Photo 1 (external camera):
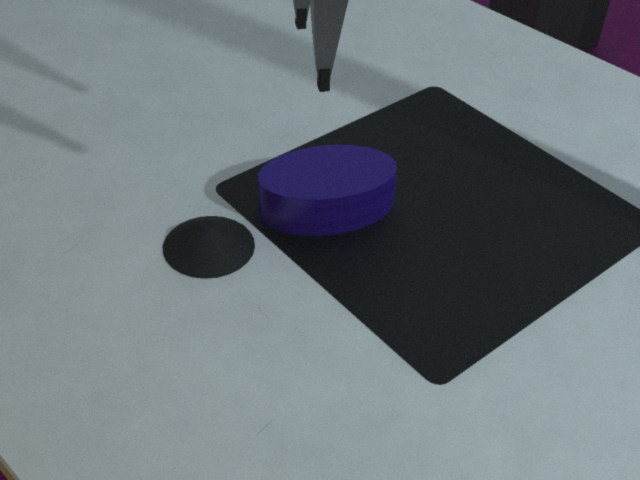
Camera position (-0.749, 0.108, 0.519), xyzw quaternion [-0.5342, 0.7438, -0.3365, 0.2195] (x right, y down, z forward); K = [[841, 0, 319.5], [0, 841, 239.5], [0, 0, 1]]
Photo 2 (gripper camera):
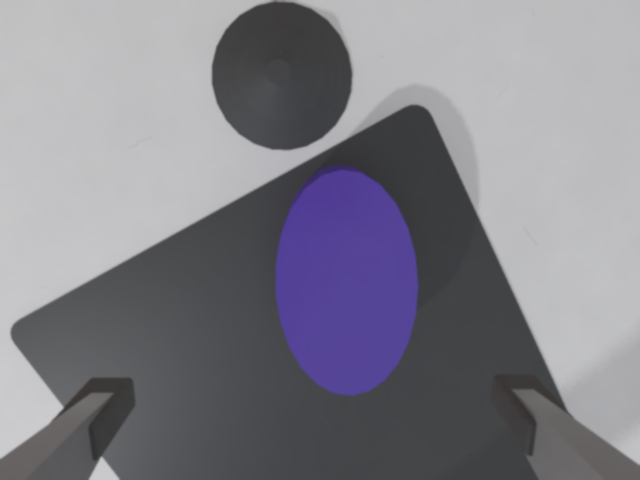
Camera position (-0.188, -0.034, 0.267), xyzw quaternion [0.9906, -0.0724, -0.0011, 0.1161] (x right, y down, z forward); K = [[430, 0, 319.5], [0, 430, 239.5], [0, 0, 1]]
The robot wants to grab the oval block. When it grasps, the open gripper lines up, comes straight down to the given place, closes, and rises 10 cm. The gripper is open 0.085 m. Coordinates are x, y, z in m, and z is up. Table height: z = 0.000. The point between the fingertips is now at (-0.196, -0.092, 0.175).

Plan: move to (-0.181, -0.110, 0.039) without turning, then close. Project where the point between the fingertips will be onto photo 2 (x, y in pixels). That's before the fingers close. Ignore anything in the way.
(344, 275)

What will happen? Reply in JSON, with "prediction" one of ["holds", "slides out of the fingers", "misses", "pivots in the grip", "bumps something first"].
{"prediction": "holds"}
